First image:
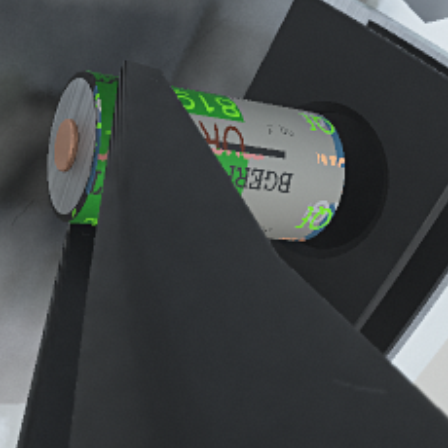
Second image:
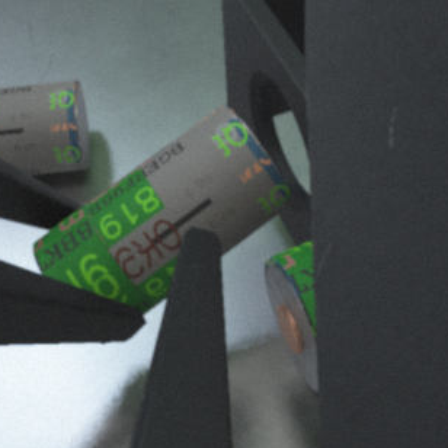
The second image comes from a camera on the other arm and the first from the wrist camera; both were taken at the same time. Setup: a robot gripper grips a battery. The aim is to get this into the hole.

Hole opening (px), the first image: [317, 179]
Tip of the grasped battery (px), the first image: [303, 176]
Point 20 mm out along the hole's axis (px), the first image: [262, 176]
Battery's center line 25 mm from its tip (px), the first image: [197, 162]
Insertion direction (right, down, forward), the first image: [0.74, 0.05, 0.67]
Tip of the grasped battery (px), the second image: [260, 151]
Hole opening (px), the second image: [279, 142]
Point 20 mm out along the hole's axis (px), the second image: [192, 172]
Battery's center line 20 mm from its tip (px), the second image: [185, 207]
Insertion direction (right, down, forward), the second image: [0.92, -0.30, 0.26]
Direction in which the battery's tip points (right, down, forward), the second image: [0.80, -0.59, 0.10]
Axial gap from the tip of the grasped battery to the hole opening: 4.4 mm
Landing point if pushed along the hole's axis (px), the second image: [279, 145]
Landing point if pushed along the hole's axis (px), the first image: [314, 177]
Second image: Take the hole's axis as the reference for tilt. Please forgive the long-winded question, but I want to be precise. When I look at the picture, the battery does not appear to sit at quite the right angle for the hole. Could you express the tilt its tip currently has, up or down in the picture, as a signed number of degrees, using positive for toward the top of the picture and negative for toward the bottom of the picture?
+17°
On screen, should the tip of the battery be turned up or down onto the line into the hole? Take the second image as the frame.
down
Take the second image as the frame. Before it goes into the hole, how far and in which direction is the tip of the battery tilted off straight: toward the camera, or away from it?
11° toward the camera
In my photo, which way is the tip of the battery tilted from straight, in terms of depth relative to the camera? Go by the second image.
Toward the camera
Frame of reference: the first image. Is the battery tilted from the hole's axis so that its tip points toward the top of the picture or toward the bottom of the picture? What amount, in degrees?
3 degrees down
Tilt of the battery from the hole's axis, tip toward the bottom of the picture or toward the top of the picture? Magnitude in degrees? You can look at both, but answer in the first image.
3 degrees down
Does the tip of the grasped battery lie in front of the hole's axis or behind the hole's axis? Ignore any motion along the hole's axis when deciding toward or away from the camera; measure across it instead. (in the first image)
Behind
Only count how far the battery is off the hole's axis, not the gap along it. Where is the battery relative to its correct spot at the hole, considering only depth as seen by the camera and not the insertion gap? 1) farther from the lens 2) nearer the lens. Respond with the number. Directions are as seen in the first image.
1
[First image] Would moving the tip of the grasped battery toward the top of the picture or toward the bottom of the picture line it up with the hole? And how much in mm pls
0.5 mm down
